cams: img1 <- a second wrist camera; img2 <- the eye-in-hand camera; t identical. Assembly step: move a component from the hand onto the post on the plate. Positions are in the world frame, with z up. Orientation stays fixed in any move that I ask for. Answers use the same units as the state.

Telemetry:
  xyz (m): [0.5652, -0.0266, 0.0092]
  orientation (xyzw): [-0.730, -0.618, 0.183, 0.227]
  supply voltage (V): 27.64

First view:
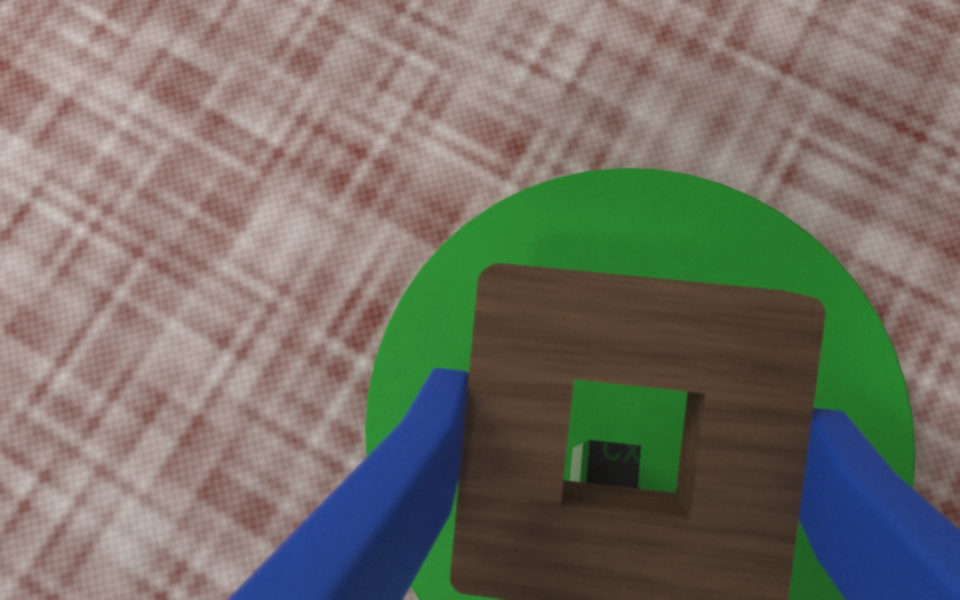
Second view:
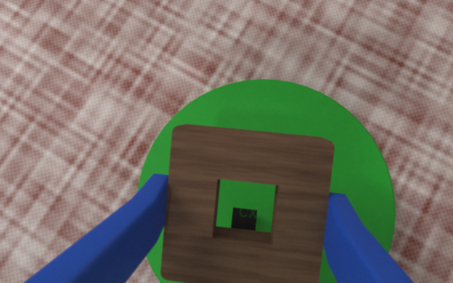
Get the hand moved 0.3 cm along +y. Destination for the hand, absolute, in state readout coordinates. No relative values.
[0.5652, -0.0236, 0.0092]
